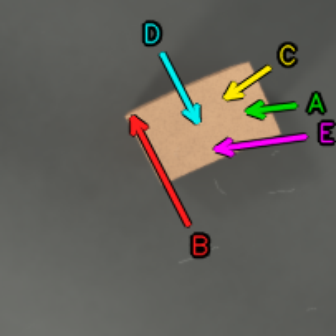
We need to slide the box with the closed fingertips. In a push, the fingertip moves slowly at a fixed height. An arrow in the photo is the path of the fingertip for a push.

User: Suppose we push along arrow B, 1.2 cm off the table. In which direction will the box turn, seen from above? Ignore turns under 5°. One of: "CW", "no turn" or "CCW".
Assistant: CW
